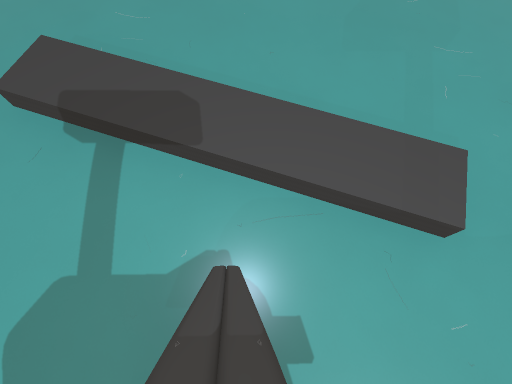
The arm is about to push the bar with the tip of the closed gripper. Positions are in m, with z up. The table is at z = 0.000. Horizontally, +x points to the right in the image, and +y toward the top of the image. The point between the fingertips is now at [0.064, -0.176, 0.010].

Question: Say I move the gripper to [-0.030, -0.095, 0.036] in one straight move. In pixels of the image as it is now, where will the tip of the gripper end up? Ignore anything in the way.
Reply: [28, 85]

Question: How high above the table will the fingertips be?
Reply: 0.036 m

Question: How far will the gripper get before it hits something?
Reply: All the way

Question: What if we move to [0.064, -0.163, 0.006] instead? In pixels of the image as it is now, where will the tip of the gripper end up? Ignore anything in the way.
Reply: [228, 244]
